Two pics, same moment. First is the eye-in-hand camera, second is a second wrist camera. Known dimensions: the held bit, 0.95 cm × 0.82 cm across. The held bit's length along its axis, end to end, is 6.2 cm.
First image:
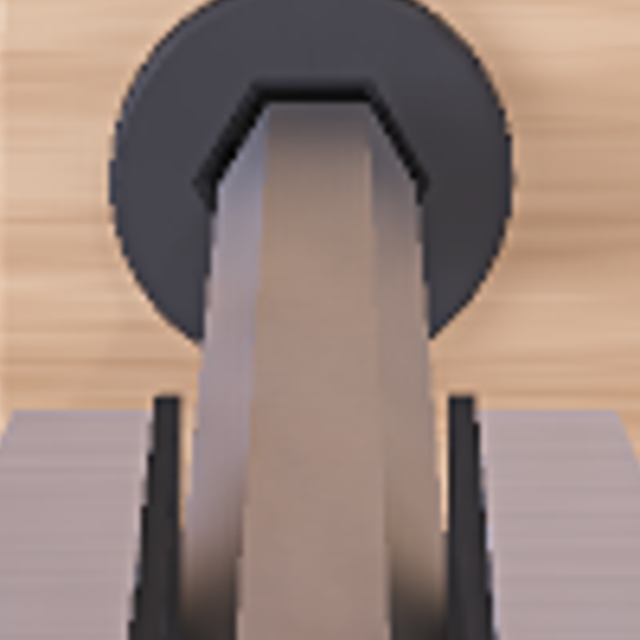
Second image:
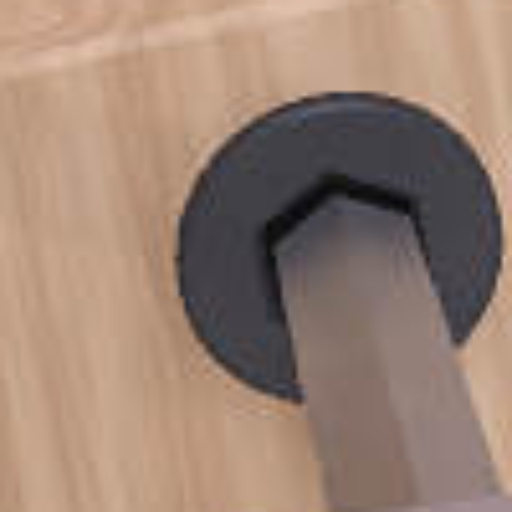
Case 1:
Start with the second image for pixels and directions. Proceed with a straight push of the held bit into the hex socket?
Yes. It's lined up and straight, so slide it straight in.

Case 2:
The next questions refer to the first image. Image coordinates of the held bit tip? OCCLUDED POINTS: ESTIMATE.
(317, 181)

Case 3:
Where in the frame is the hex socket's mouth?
(311, 183)

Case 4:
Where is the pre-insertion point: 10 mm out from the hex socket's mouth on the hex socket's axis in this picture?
(310, 262)

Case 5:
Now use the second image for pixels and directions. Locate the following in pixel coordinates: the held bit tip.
(346, 263)

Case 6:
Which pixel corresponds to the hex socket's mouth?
(343, 258)

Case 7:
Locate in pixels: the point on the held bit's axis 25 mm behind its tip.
(408, 488)

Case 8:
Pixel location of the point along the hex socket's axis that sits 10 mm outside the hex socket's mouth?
(364, 338)

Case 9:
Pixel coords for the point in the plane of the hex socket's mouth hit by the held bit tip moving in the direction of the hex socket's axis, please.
(346, 261)

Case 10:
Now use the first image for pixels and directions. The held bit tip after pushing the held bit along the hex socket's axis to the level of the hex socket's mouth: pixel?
(317, 180)
